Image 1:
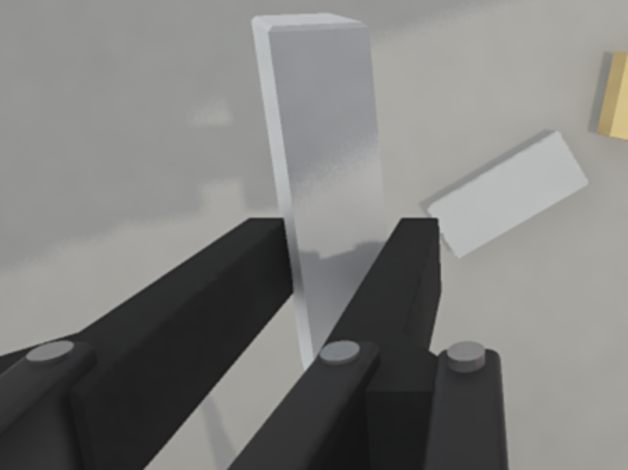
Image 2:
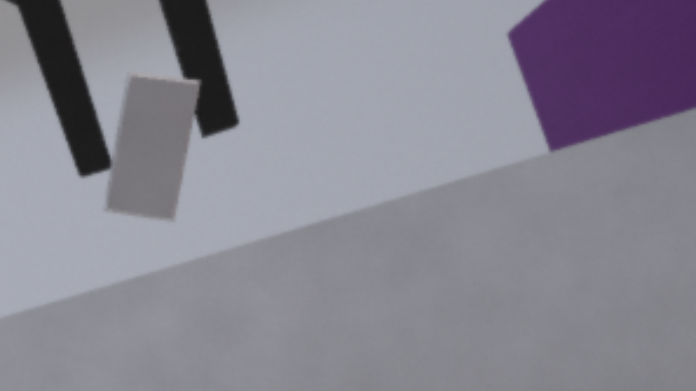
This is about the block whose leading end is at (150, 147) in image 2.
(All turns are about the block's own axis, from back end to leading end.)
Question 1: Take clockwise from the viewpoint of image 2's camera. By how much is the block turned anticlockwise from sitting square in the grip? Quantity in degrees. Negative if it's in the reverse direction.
-27
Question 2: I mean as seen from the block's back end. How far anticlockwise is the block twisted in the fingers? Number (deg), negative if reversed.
27
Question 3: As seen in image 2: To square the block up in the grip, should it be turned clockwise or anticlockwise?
Anticlockwise
